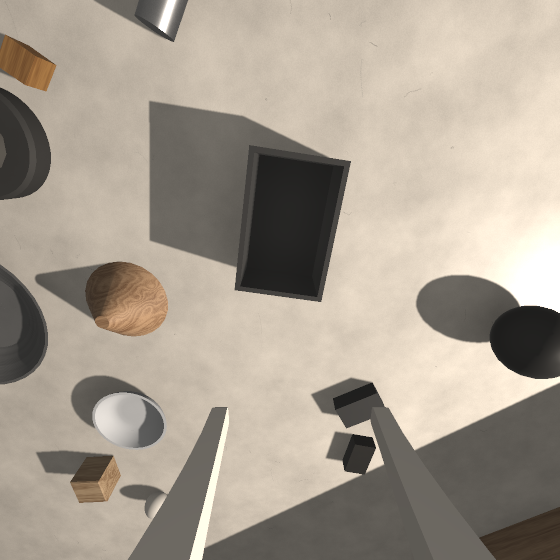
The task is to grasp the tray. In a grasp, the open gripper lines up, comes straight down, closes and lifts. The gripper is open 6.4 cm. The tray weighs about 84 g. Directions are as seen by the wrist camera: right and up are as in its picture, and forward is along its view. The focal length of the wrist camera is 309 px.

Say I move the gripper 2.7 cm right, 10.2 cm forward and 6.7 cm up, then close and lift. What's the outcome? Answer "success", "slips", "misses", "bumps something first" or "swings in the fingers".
misses

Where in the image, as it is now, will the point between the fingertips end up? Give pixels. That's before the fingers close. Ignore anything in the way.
[325, 271]

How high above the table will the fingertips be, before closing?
5.7 cm

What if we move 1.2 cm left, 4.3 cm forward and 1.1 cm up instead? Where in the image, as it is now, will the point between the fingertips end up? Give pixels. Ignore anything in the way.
[274, 364]

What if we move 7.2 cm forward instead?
[292, 367]

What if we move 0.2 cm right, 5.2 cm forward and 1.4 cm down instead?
[297, 400]

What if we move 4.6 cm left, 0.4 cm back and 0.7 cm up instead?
[195, 400]
